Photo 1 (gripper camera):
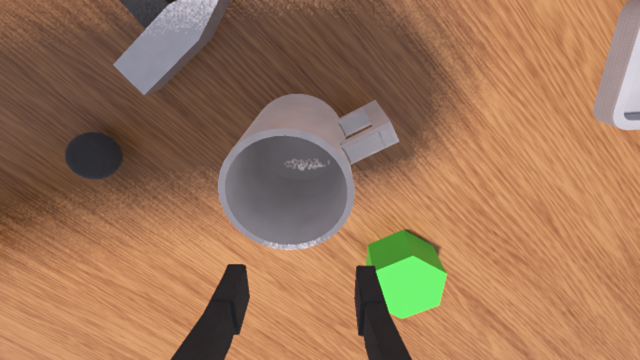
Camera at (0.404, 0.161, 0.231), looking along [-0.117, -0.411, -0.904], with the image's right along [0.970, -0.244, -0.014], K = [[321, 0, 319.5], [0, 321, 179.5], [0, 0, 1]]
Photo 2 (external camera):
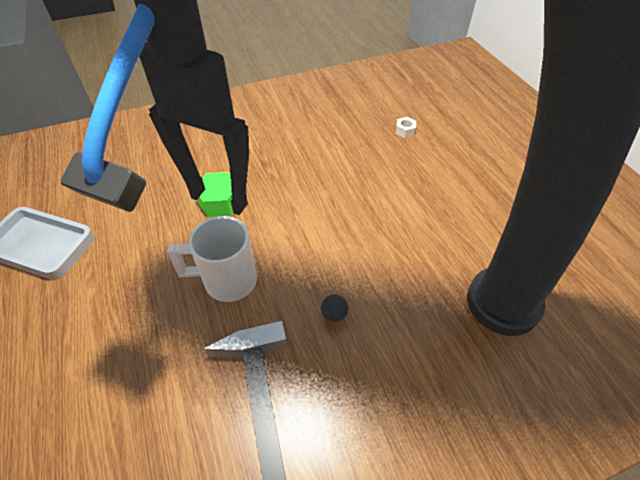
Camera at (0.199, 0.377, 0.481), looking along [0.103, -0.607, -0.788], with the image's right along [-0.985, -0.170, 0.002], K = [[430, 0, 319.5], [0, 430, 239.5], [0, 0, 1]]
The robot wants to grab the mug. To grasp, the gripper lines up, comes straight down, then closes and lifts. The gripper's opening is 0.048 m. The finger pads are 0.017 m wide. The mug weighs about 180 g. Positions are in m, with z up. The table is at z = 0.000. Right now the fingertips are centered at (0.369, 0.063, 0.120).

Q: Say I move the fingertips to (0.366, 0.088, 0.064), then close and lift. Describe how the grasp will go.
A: A finger hits the mug on the way in.

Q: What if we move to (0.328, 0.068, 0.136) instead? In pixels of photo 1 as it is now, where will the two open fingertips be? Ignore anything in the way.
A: (141, 318) and (257, 319)

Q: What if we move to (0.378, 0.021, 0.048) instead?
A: (302, 252) and (370, 252)

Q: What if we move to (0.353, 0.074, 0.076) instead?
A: (233, 217) and (317, 217)
